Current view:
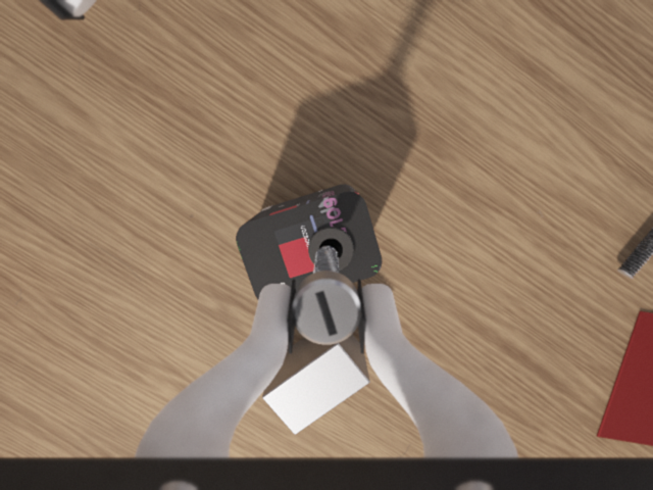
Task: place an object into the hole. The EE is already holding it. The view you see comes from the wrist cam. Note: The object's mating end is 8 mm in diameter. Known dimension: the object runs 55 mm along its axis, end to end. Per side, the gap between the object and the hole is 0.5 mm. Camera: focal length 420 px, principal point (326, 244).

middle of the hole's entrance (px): (330, 250)
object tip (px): (326, 256)
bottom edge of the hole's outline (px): (330, 261)
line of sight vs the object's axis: 13°
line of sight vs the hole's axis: 12°
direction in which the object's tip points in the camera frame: [0.00, -0.20, 0.98]
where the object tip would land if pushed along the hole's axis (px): (326, 250)
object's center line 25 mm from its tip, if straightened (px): (326, 276)
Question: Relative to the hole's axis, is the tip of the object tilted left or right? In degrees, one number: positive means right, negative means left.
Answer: 0
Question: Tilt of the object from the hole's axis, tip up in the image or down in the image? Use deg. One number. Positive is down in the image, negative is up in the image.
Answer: 0
